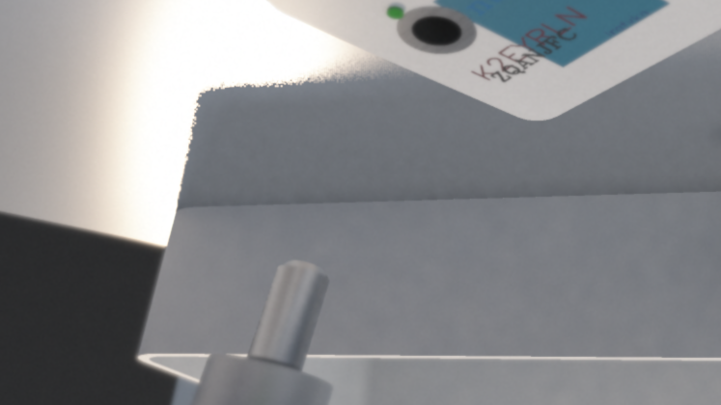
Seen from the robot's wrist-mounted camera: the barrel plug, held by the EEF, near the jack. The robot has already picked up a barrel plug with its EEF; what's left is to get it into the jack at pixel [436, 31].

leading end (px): (306,267)
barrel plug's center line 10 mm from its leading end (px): (275,362)
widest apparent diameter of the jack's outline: 51 px
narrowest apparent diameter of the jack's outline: 30 px
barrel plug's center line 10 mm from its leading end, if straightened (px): (290,364)
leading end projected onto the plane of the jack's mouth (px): (343,39)
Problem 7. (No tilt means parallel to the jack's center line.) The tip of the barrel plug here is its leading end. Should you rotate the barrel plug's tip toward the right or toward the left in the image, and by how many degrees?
Toward the left, 9°
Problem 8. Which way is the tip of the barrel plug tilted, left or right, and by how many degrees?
Right, 9 degrees
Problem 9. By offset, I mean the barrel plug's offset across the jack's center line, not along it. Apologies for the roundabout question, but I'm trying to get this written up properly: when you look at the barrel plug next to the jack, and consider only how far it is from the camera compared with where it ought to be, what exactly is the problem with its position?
It's too far from the camera
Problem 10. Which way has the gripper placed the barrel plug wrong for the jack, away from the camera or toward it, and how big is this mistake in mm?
Away from the camera, 4.6 mm.
